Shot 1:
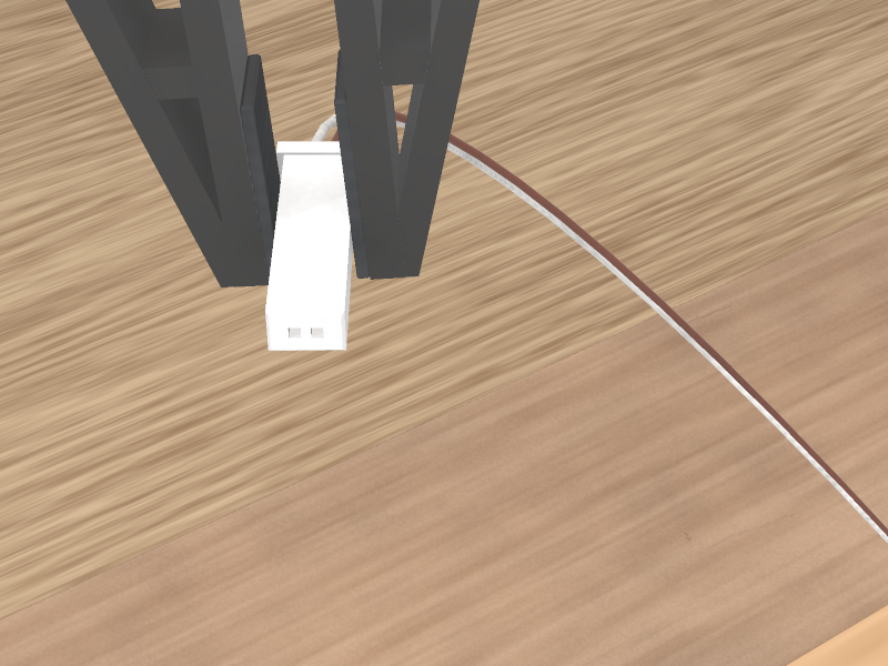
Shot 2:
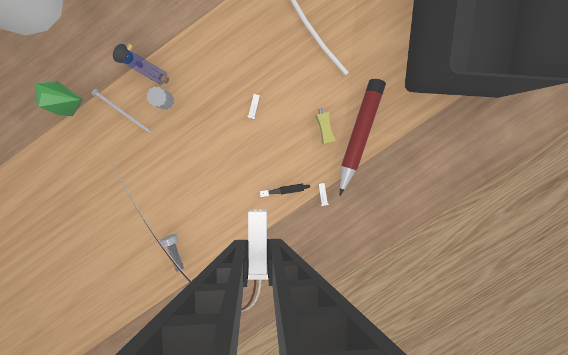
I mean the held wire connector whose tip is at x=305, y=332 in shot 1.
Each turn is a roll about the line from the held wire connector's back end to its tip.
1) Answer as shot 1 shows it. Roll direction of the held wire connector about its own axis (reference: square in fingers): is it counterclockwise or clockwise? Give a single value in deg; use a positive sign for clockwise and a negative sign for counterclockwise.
4
